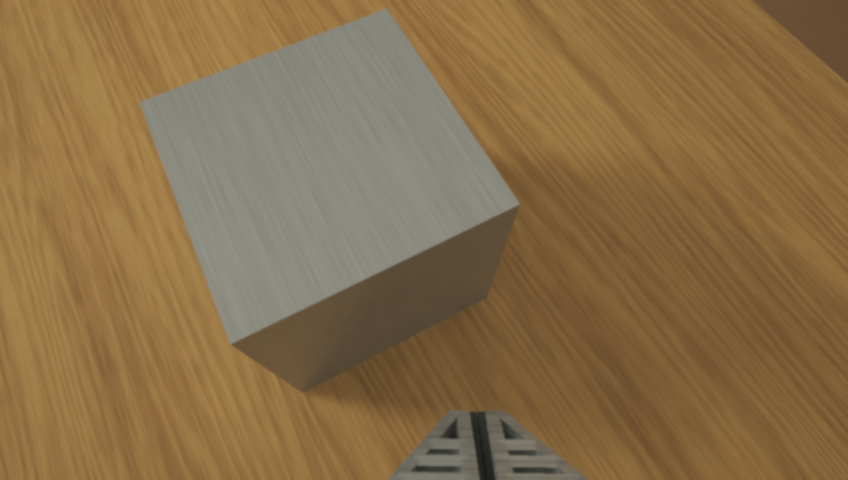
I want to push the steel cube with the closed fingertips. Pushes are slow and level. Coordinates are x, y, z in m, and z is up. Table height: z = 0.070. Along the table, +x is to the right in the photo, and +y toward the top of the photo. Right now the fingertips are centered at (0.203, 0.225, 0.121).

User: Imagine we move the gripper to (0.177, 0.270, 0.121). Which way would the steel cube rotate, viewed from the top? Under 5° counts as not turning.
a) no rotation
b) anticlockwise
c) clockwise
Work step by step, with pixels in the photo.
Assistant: The push goes from (476, 429) to (354, 222).
In the photo, it goes mostly up.
The center of mass is at (341, 215). Projected to the push's height, it's at (329, 179).
The push's line passes through the center of mass.
Pushing up, through the center of mass, slides it with almost no turn.
Answer: a

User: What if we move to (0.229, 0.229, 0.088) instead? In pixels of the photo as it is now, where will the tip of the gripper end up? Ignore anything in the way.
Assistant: (565, 423)

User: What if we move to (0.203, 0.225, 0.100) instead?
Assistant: (467, 436)
